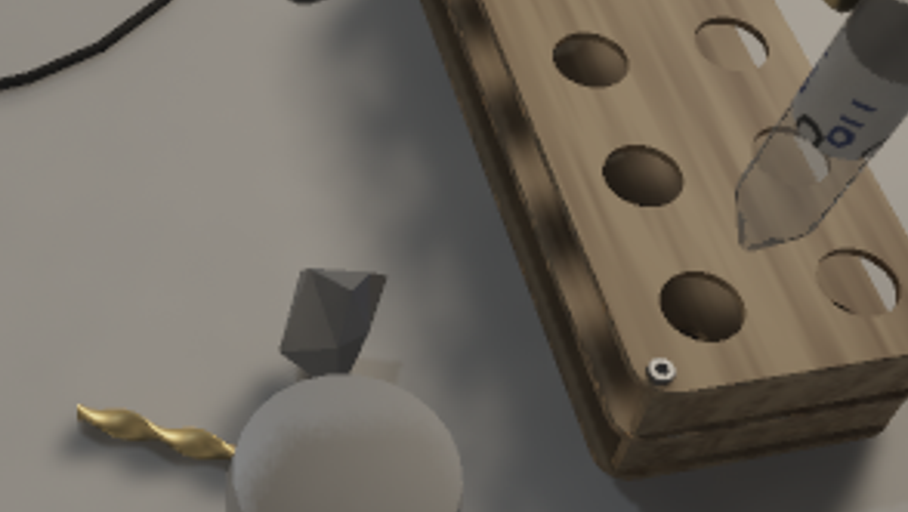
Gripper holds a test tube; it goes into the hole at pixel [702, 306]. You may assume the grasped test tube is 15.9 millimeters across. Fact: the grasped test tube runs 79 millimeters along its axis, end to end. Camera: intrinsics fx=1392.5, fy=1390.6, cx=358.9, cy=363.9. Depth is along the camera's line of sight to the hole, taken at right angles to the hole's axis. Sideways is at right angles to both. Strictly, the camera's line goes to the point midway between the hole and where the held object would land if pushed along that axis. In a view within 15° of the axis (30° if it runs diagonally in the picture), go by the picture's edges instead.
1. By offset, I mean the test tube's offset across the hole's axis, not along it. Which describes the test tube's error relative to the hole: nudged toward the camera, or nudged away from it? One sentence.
It's nudged toward the camera.
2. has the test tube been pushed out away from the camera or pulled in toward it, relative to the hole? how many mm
pulled in toward the camera, 16.3 mm
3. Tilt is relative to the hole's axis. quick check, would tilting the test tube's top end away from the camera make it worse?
no
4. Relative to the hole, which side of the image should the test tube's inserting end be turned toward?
Right
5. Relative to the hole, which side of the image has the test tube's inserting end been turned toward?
Left
